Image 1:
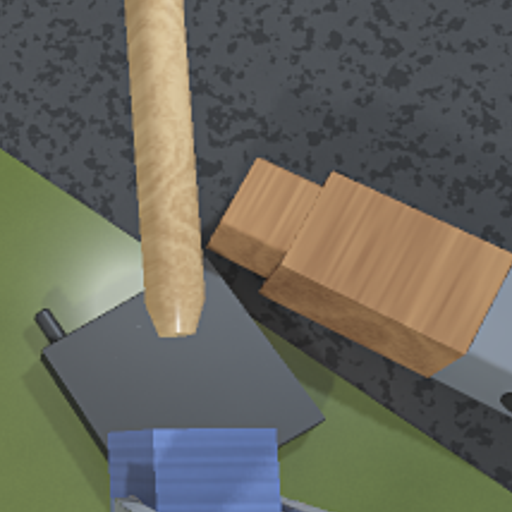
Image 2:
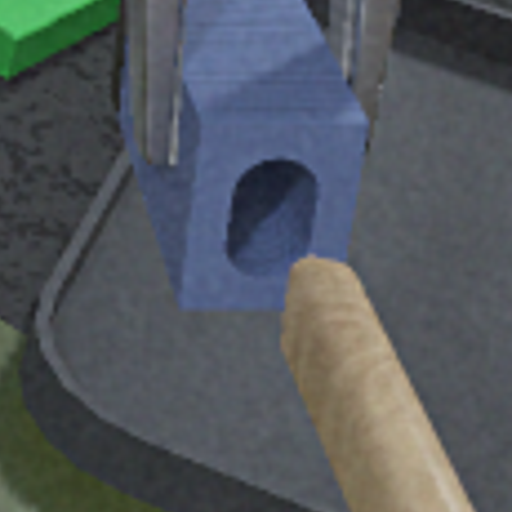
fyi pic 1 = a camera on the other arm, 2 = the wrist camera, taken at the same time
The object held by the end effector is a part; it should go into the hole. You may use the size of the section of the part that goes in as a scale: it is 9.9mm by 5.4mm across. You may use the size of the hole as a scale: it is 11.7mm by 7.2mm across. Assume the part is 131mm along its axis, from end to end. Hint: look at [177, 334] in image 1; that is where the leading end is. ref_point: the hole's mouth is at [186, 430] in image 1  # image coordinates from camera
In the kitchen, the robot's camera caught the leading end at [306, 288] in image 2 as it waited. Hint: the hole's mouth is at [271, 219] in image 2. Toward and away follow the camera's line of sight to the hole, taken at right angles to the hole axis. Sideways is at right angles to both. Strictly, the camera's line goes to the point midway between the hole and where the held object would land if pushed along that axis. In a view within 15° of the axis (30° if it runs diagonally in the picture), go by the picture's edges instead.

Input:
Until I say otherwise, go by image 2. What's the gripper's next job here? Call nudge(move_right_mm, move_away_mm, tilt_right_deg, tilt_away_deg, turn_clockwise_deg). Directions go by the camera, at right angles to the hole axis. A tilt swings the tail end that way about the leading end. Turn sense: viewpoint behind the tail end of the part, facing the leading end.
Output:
nudge(-0.5, -0.1, -1, 0, 0)
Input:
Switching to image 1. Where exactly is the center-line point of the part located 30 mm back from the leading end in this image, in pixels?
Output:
[159, 92]
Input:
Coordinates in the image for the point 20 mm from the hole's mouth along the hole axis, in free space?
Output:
[176, 264]
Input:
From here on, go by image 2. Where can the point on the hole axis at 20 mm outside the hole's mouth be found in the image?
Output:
[324, 348]
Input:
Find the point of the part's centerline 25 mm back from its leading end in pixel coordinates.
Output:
[391, 470]
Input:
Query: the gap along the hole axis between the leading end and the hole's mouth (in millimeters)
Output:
11.4 mm
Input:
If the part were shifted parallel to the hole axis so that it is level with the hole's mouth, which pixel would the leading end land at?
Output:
[277, 217]
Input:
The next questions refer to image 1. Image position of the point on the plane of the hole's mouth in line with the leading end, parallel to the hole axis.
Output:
[182, 430]
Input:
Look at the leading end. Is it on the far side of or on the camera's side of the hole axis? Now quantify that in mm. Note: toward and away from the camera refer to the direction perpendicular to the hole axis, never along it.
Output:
camera's side, 0.3 mm
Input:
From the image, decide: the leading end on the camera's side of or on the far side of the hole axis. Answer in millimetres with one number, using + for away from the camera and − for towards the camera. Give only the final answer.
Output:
-0.3
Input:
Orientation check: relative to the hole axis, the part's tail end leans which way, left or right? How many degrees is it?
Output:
left, 0.8°
